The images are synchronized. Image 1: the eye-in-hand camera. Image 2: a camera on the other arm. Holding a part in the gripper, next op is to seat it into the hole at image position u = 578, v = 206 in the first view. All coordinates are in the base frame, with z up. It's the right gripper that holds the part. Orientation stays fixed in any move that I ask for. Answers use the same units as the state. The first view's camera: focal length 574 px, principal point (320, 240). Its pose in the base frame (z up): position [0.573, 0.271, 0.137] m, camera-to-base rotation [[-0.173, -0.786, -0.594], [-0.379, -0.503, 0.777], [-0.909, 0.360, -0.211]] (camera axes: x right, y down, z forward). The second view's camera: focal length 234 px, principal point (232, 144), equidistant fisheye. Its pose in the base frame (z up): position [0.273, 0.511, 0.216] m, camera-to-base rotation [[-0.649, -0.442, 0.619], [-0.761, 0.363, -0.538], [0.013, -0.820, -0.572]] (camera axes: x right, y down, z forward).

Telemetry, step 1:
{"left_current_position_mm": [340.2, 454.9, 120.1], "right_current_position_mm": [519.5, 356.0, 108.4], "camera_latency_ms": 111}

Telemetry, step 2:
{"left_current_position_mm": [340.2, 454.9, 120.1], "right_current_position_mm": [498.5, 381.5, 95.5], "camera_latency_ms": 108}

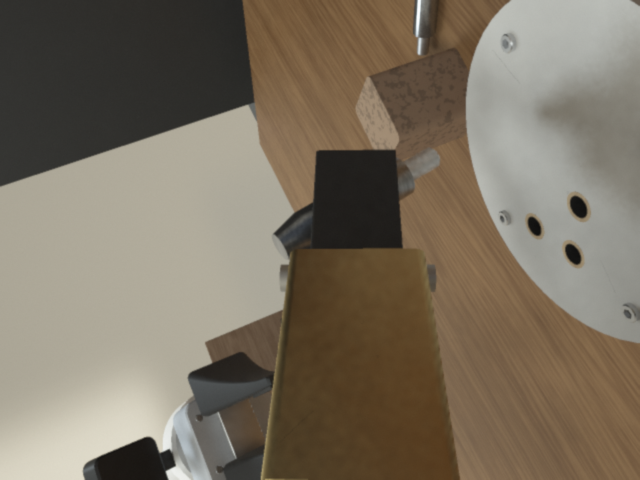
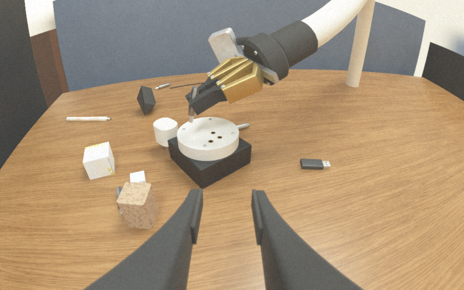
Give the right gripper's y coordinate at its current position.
381.5 mm

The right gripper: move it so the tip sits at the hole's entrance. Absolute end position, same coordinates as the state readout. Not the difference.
[488.6, 354.6, 73.8]

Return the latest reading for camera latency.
108 ms

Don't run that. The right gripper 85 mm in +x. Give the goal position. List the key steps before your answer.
Now at [498.5, 381.5, 95.5]
Move by [85.0, 0.0, 0.0]
x: 498.5 + 85.0 = 583.5
y: 381.5 + 0.0 = 381.5
z: 95.5 + 0.0 = 95.5
Answer: [583.5, 381.5, 95.5]
